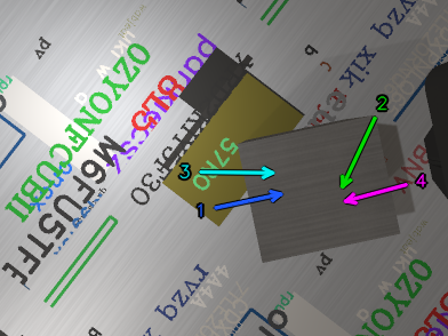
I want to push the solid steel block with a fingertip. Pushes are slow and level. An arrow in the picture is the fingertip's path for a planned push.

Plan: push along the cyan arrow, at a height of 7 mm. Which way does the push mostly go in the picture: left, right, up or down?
right

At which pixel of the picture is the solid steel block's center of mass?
(310, 178)

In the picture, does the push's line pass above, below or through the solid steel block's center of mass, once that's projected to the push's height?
Through it

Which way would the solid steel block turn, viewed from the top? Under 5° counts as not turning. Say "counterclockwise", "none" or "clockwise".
none
